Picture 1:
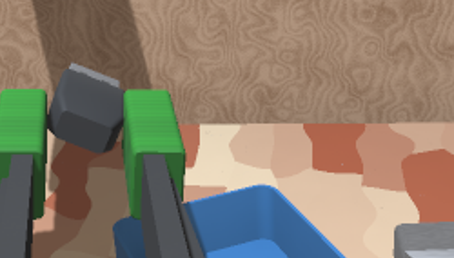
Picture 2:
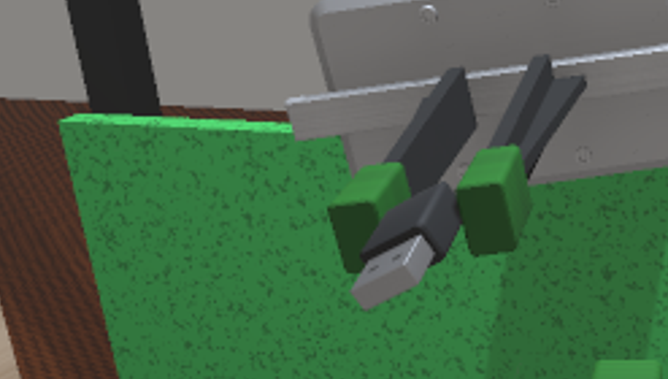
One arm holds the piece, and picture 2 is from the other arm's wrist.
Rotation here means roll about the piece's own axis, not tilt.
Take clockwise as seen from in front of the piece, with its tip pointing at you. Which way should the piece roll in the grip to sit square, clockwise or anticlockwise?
clockwise
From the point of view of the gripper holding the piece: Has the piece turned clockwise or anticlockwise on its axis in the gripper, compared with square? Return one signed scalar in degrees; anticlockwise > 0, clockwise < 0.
-20.8
